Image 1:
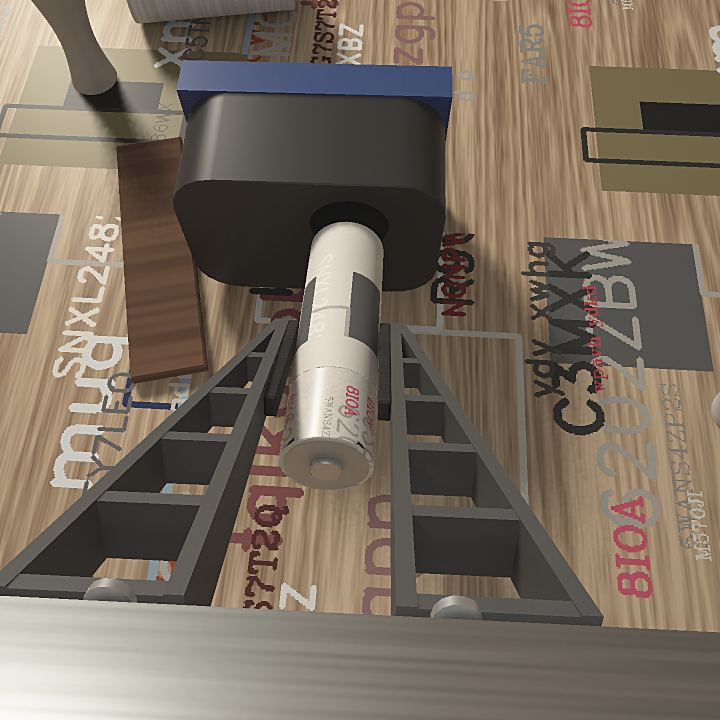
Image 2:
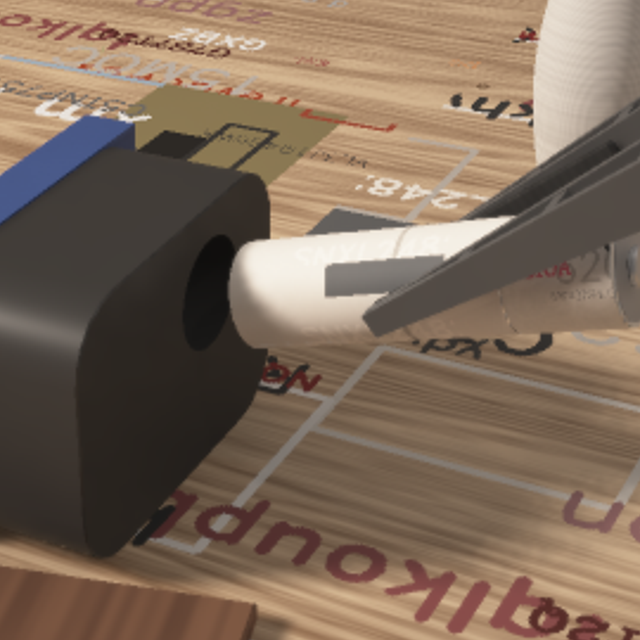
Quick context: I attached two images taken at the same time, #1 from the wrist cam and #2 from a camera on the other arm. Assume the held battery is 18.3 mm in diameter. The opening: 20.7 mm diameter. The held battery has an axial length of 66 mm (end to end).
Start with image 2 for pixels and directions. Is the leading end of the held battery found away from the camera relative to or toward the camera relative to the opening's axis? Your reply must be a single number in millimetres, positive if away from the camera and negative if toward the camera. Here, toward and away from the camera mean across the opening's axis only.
-0.8
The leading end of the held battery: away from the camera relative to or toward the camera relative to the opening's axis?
Toward
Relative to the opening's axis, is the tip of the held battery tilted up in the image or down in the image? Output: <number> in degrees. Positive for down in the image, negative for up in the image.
+15
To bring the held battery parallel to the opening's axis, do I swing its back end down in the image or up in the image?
Down
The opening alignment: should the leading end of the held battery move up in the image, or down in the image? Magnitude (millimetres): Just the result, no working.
1.3 mm down
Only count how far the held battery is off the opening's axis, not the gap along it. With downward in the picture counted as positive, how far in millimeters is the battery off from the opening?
-1.3 mm
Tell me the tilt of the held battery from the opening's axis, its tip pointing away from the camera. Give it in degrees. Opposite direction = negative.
+10
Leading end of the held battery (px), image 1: [347, 250]
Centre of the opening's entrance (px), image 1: [349, 226]
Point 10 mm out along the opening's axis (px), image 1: [347, 258]
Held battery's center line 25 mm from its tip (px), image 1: [340, 319]
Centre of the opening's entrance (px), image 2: [210, 293]
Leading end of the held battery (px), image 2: [255, 295]
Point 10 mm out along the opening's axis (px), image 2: [262, 305]
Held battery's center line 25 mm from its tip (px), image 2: [388, 285]
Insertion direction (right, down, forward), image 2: [-0.86, -0.24, 0.44]
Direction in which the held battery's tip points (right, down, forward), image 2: [-0.81, 0.02, 0.59]
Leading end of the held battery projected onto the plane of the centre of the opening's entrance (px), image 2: [210, 285]
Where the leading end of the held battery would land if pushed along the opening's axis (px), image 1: [349, 222]
